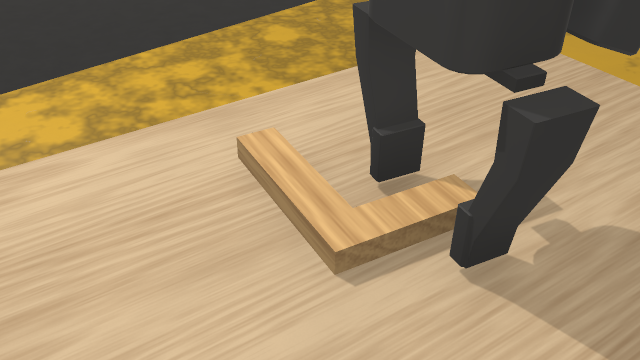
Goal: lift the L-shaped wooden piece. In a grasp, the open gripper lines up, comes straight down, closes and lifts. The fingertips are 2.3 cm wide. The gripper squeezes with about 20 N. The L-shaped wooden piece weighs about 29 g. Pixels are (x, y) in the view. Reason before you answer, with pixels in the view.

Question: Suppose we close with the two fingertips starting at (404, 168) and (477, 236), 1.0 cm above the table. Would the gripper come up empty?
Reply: Way in: clear.
The fingers overlap it by 0.4 cm from their tips.
Width at the pads: 2.3 cm
Once gripped, the pads press on it head-on.
Weight: about 29 g
Center of mass: (341, 199), 4.7 cm horizontally from the middle of where it's gripped
The pads can hold that.
Answer: No.
